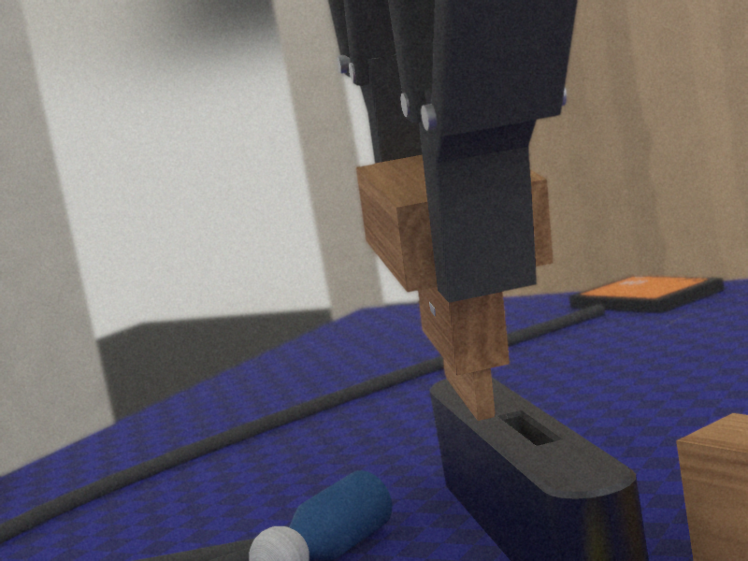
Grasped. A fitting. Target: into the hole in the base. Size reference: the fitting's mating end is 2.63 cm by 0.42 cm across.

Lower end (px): [469, 396]
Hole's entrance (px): [528, 427]
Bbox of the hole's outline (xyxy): [501, 412, 557, 443]
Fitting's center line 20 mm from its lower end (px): [461, 320]
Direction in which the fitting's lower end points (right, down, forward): [0.13, 0.93, 0.34]
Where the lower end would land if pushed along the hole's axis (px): [474, 428]
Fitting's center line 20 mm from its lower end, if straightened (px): [455, 316]

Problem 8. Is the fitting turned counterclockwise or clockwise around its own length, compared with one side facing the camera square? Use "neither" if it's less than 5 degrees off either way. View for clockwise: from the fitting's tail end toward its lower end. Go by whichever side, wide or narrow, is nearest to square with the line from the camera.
Counterclockwise

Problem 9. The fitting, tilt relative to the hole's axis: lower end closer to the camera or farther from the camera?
Farther

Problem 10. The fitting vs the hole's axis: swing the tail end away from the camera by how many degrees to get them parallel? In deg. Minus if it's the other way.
11

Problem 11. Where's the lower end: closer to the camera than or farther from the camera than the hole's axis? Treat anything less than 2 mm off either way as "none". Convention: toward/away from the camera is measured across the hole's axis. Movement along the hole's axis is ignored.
Farther
